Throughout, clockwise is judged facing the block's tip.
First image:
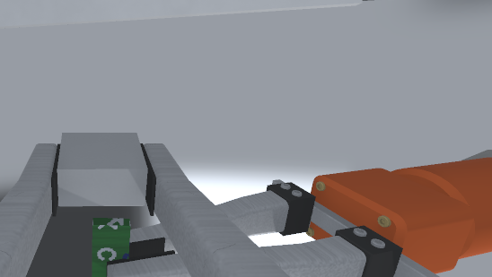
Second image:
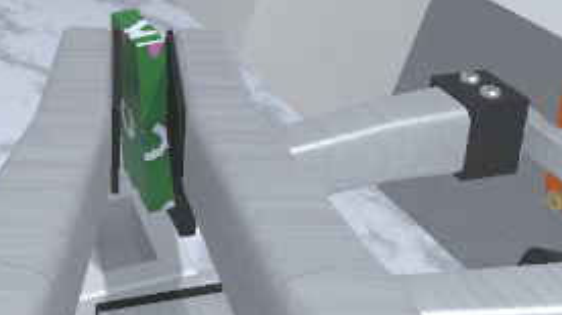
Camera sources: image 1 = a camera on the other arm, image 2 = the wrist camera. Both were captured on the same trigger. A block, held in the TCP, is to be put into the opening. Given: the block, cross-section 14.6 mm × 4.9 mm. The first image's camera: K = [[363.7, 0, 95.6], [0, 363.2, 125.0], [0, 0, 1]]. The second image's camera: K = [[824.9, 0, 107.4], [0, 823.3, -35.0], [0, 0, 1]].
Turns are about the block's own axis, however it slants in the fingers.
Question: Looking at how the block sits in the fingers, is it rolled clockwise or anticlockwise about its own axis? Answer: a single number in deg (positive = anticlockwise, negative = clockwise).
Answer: -17

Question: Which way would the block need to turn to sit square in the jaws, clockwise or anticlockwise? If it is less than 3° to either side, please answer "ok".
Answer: anticlockwise

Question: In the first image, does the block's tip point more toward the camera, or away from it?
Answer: toward
